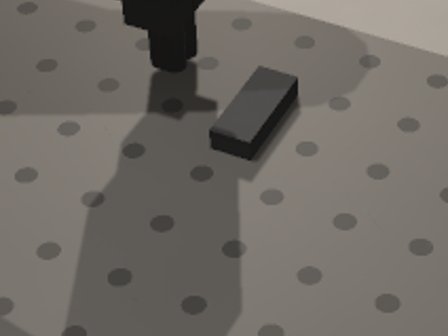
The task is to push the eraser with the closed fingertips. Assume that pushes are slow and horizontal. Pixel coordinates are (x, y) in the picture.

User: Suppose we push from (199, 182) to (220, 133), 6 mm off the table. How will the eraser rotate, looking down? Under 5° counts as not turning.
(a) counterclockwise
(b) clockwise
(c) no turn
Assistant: b
